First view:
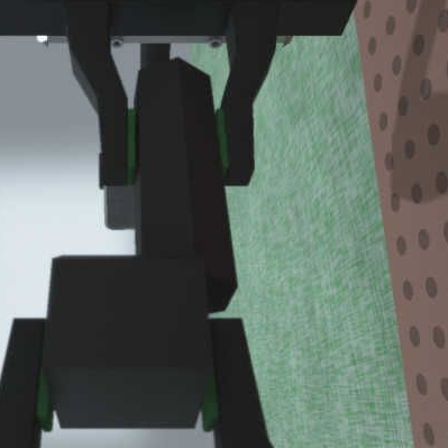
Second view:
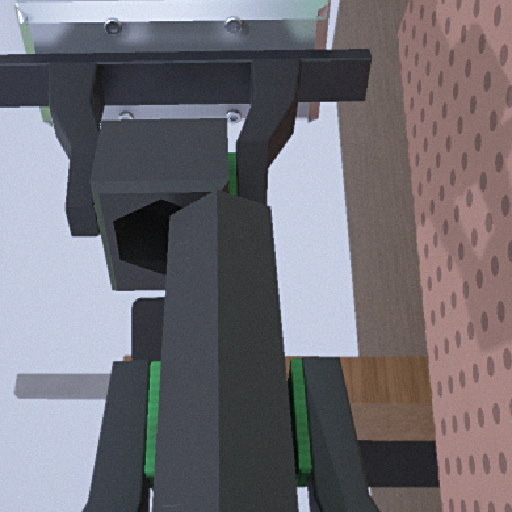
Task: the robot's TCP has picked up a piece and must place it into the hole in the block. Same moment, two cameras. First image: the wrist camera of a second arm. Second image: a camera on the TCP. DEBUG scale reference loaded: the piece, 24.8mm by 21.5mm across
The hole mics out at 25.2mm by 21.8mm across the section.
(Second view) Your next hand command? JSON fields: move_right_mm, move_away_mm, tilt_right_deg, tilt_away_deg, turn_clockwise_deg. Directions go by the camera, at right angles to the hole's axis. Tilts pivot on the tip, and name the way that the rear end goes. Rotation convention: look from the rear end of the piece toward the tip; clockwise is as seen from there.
{"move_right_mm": -12.8, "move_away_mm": 5.3, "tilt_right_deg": 0, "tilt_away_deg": 0, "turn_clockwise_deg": 6}
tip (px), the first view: (185, 297)
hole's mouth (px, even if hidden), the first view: (128, 296)
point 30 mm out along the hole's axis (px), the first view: (128, 188)
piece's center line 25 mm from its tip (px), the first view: (179, 208)
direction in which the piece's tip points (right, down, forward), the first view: [0.00, 0.78, -0.62]
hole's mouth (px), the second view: (165, 240)
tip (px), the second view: (223, 231)
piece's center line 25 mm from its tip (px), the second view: (225, 324)
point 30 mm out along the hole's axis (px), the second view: (157, 352)
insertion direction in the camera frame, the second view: [-0.02, -0.71, 0.71]
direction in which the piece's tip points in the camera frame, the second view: [-0.02, -0.71, 0.71]
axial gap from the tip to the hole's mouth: 2.1 mm
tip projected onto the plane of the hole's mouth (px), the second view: (223, 224)
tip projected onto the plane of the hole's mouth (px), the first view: (185, 305)
